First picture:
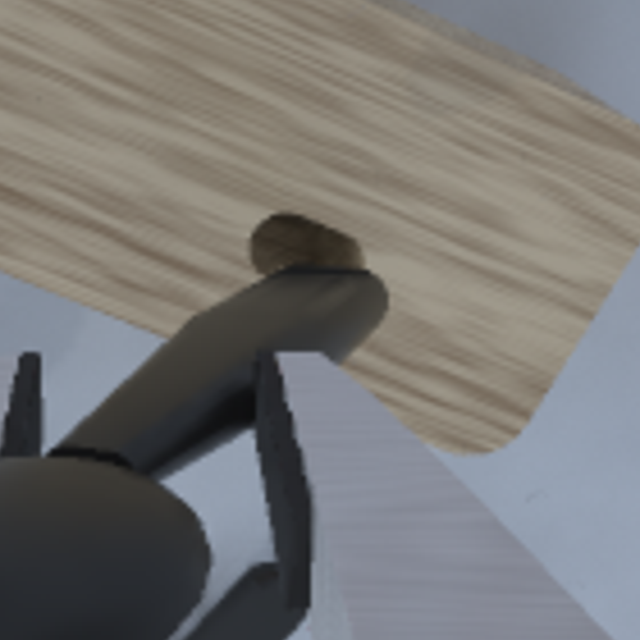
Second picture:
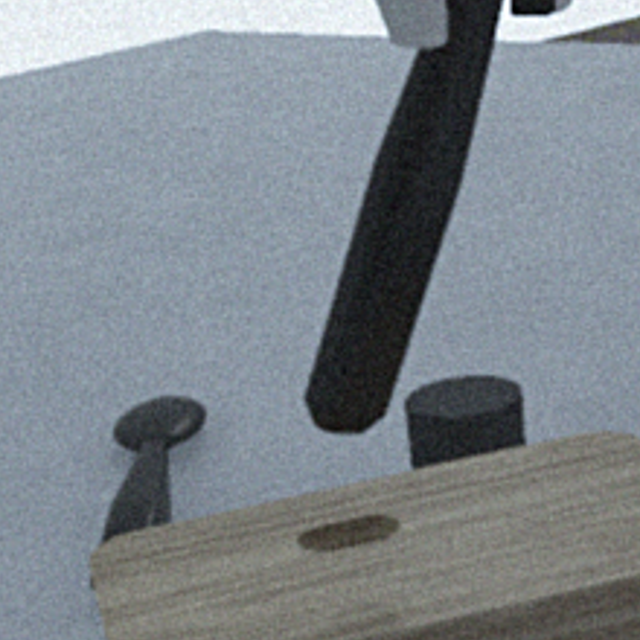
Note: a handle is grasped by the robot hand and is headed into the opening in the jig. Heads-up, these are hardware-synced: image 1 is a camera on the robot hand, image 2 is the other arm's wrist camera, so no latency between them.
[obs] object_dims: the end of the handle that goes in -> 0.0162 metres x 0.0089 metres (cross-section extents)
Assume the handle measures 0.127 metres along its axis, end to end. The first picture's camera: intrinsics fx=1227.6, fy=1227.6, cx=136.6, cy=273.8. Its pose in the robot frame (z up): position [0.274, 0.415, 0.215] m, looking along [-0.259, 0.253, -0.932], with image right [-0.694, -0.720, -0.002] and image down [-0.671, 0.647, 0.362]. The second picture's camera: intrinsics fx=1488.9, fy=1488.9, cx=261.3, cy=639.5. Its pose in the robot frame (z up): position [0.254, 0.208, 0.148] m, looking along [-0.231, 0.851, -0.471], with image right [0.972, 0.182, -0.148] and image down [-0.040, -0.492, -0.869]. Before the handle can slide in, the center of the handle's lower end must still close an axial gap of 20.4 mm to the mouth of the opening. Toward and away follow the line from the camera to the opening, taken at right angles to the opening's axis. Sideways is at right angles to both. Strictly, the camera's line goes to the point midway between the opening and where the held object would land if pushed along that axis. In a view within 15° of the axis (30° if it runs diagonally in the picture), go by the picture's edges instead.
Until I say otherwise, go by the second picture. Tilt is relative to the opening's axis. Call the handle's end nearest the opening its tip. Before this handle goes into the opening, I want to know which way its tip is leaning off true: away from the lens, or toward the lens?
Toward the lens
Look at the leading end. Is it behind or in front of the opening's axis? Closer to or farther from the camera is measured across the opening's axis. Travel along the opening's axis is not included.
in front
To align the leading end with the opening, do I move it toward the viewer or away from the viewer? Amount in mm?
2 mm away
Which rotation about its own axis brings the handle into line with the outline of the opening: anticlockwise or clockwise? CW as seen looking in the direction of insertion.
clockwise
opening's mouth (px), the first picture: (307, 256)
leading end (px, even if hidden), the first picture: (333, 293)
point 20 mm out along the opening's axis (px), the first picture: (325, 307)
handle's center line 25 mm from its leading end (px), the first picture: (290, 325)
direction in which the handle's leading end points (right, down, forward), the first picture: [0.35, -0.13, 0.93]
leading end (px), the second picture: (338, 428)
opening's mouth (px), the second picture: (349, 533)
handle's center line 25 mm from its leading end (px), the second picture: (383, 283)
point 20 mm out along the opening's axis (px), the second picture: (334, 425)
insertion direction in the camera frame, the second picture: [0.15, 0.87, 0.47]
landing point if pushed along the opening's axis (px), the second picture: (352, 538)
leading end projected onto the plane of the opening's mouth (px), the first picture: (314, 243)
